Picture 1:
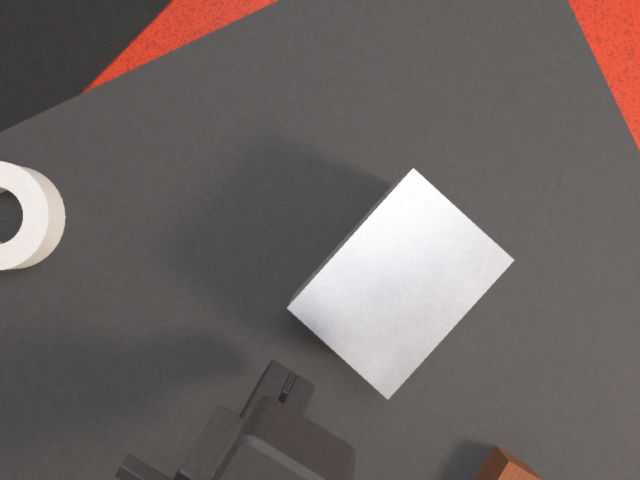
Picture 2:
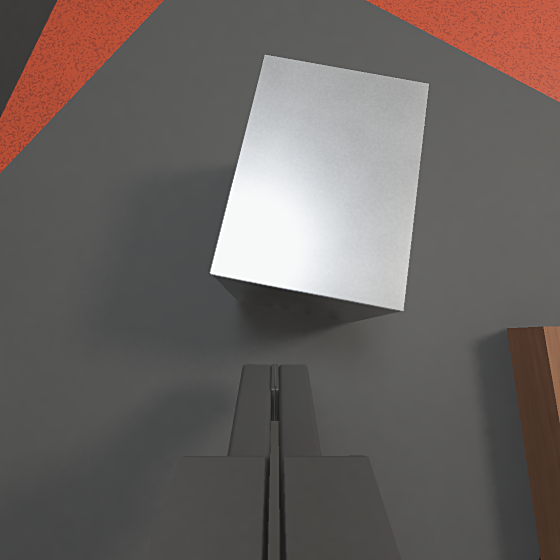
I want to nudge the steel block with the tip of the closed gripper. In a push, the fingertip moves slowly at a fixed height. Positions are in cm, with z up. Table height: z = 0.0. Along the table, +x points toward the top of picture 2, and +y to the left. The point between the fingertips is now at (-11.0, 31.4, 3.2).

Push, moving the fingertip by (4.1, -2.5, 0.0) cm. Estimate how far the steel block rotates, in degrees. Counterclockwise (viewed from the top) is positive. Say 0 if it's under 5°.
14

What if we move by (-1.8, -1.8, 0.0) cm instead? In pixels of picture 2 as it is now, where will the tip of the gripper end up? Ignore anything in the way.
(319, 426)

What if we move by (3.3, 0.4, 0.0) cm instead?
(265, 299)

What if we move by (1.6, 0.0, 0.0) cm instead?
(275, 339)
